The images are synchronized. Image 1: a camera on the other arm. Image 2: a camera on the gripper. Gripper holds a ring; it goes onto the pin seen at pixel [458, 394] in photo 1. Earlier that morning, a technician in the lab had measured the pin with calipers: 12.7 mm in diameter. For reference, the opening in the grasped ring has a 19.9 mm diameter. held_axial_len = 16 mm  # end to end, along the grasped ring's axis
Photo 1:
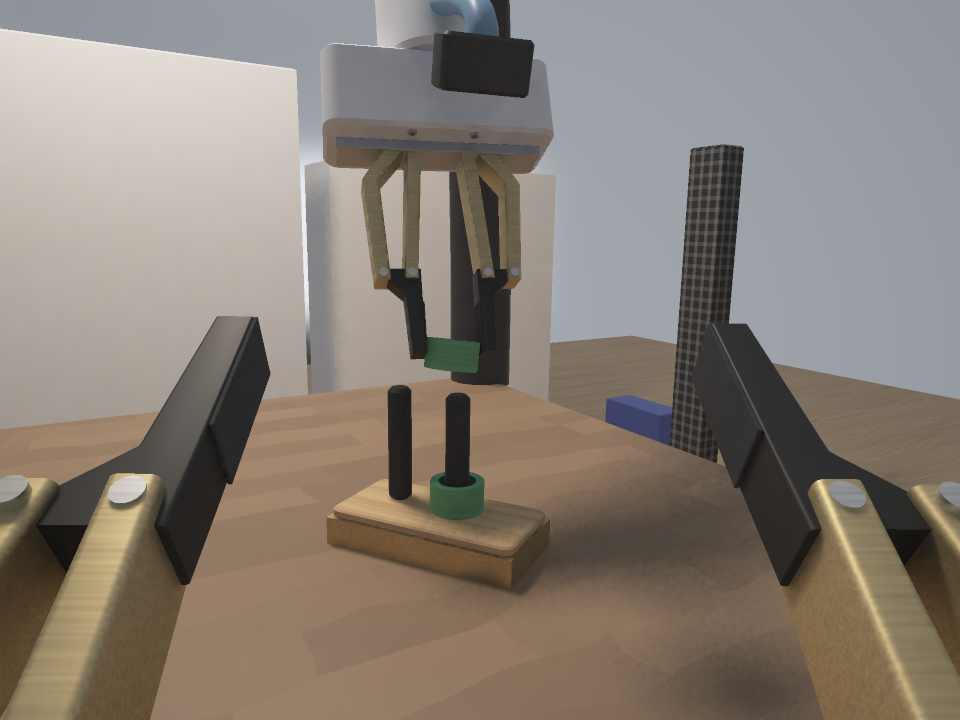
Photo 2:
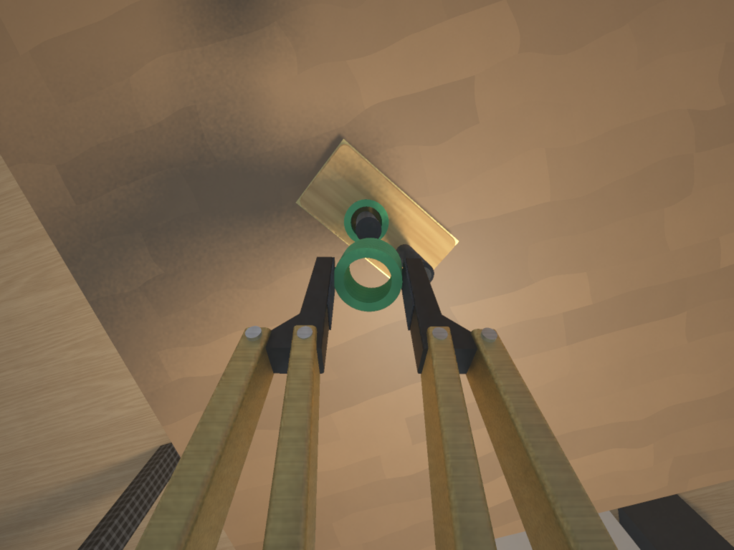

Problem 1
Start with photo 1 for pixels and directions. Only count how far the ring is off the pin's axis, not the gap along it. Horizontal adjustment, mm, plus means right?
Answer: 4.0 mm
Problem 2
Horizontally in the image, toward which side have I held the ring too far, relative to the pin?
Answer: The left.
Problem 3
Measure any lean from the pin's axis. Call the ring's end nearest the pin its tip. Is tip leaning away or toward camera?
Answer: toward
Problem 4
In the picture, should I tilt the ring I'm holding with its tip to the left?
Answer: No
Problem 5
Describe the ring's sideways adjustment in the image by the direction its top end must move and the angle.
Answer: Left, 6°
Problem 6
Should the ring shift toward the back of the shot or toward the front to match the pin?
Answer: Toward the front
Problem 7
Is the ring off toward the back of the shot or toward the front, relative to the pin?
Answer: Toward the back
